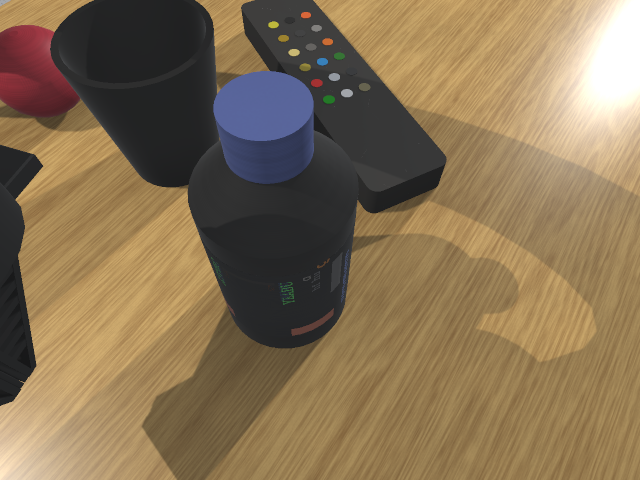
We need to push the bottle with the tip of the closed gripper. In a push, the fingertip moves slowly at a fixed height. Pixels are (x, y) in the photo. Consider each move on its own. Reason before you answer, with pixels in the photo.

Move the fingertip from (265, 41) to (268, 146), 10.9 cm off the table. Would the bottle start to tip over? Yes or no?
Center of mass: (280, 237)
The push is 10.9 cm up, and the edge of the base is 2.9 cm past the center of mass.
Tipping takes table friction over about 0.3, and most tables have more.
Answer: Yes

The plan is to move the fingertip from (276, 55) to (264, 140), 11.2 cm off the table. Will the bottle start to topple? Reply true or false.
Center of mass: (280, 237)
The push is 11.2 cm up, and the edge of the base is 2.9 cm past the center of mass.
Tipping takes table friction over about 0.3, and most tables have more.
Answer: true
